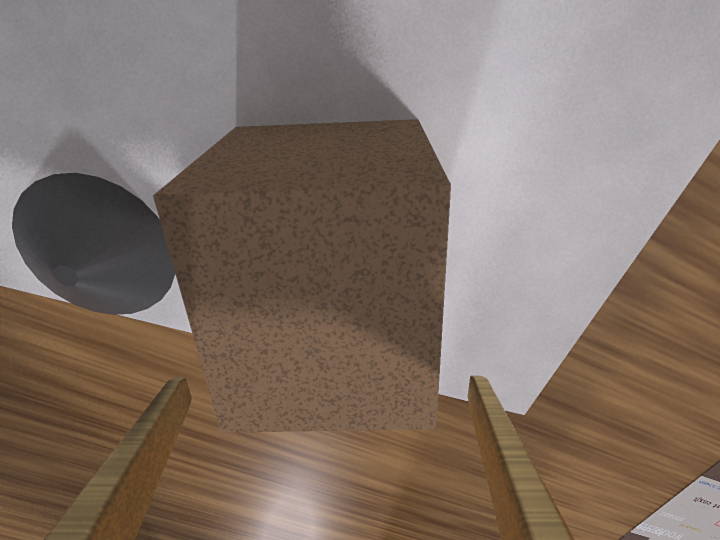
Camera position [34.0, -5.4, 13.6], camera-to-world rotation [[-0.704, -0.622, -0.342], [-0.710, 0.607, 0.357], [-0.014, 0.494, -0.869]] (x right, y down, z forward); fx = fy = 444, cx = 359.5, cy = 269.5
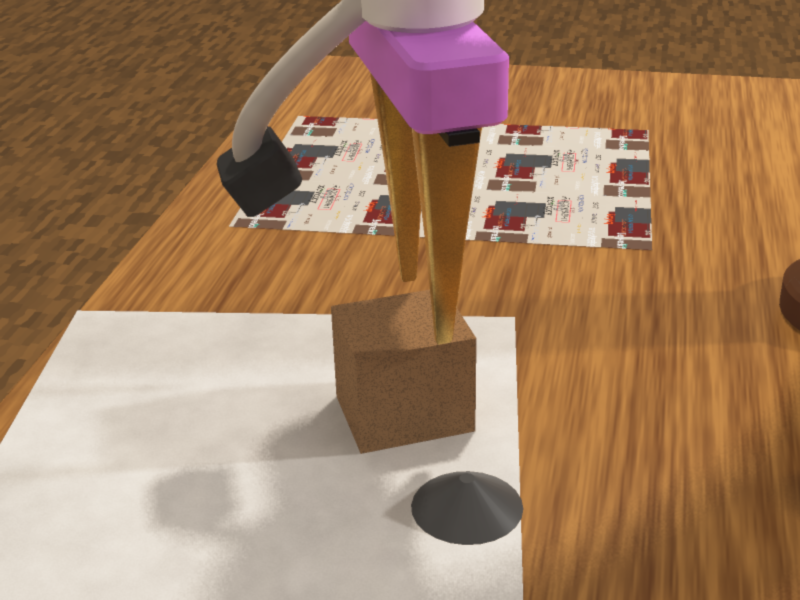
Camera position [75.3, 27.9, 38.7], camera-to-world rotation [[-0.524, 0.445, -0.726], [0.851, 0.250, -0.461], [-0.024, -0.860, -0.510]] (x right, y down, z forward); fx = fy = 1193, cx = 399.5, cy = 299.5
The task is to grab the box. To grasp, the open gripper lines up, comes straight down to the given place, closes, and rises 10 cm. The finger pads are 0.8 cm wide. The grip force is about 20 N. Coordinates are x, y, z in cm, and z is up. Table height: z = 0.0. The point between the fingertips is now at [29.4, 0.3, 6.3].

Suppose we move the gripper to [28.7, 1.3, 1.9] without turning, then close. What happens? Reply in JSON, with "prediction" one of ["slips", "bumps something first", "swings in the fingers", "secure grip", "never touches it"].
{"prediction": "secure grip"}
